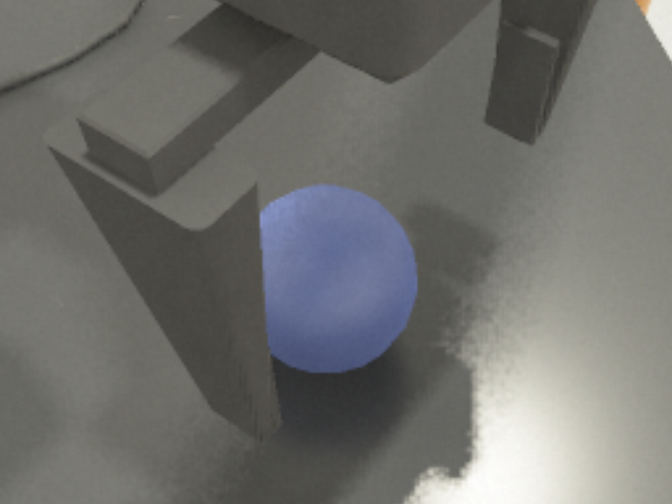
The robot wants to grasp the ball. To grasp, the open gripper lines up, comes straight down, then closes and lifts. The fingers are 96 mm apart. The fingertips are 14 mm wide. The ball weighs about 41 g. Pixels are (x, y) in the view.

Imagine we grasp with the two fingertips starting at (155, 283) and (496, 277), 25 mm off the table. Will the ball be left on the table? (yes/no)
no
